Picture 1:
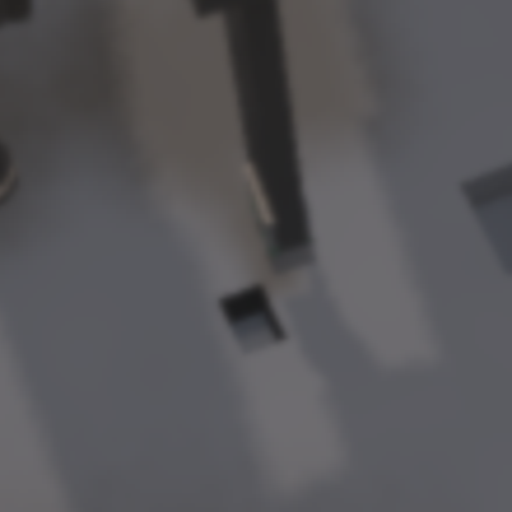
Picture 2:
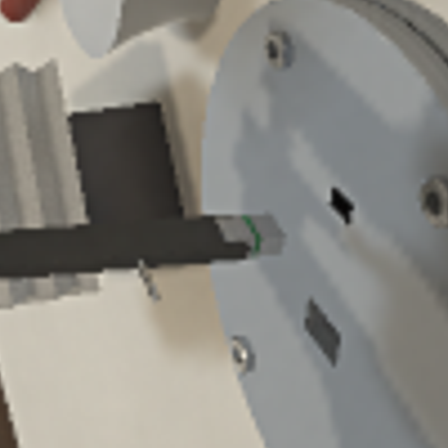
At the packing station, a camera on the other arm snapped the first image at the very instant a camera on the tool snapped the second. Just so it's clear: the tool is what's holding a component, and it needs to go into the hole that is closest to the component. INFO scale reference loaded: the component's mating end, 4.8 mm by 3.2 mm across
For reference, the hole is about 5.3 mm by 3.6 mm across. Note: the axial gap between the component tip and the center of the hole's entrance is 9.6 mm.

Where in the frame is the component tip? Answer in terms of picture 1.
[285, 241]
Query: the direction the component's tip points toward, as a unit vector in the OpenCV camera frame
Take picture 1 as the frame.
[0.02, 0.31, 0.95]
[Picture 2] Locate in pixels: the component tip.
[276, 233]
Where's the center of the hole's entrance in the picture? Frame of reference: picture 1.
[252, 319]
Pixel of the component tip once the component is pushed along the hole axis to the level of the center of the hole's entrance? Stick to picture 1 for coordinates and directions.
[288, 305]
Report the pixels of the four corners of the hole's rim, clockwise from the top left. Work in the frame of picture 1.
[216, 299], [260, 282], [288, 338], [243, 355]
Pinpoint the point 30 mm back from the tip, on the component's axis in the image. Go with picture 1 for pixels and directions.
[253, 32]
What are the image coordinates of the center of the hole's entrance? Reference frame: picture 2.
[341, 205]
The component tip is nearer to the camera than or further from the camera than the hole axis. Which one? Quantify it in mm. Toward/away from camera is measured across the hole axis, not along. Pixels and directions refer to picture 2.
Further, 1.9 mm
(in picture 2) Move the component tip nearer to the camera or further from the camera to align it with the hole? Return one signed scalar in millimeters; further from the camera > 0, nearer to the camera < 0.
-1.9
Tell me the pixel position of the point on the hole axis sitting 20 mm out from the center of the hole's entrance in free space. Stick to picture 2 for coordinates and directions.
[209, 228]
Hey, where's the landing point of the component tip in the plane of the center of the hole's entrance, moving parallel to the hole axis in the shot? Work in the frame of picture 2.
[338, 222]
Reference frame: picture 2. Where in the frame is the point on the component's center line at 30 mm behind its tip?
[67, 249]
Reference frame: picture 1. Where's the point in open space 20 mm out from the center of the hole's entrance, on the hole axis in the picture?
[242, 180]
